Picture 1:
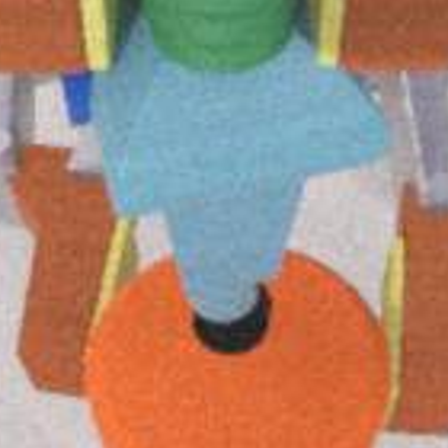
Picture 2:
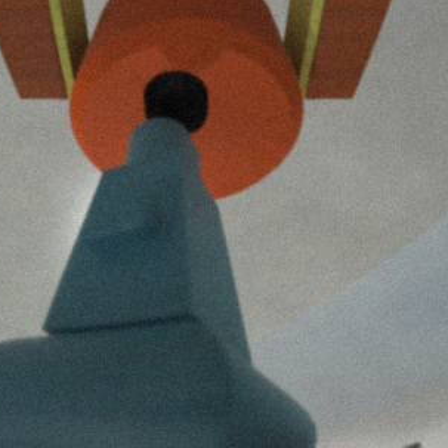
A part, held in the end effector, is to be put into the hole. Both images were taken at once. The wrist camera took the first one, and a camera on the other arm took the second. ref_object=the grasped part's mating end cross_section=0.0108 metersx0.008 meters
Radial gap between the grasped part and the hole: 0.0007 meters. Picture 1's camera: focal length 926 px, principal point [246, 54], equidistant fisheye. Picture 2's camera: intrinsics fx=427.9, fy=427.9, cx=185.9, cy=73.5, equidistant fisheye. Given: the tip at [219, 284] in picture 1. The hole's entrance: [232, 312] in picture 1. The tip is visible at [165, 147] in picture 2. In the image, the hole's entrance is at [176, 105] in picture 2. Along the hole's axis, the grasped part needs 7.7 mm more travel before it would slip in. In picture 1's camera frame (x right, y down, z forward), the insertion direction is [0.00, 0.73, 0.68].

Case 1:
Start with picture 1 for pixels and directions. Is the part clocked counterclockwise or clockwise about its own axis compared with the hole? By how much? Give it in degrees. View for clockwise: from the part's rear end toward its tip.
counterclockwise, 24°
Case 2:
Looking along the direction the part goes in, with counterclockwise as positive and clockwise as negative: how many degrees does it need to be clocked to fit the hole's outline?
-24°
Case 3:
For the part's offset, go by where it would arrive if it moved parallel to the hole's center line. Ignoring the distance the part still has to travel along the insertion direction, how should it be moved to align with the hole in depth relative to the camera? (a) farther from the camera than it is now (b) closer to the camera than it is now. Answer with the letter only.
a
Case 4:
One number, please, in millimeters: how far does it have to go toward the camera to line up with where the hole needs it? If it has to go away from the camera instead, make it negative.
-0.8 mm
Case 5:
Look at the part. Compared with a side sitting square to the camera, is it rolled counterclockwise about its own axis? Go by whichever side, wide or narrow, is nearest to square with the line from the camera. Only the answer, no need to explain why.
yes
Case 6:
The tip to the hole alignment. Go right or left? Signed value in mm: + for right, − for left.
1.4
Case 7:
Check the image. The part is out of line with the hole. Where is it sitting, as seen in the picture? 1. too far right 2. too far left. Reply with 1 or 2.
2
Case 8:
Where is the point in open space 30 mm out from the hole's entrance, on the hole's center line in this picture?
[229, 151]
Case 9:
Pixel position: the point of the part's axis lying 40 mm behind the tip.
[210, 17]
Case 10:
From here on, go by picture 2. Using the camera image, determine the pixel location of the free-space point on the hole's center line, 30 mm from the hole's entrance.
[170, 299]
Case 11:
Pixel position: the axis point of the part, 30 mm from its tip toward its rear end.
[154, 378]
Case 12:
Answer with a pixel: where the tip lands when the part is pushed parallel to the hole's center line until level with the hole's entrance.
[167, 110]
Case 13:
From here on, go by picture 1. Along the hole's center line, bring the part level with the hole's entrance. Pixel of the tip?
[220, 318]
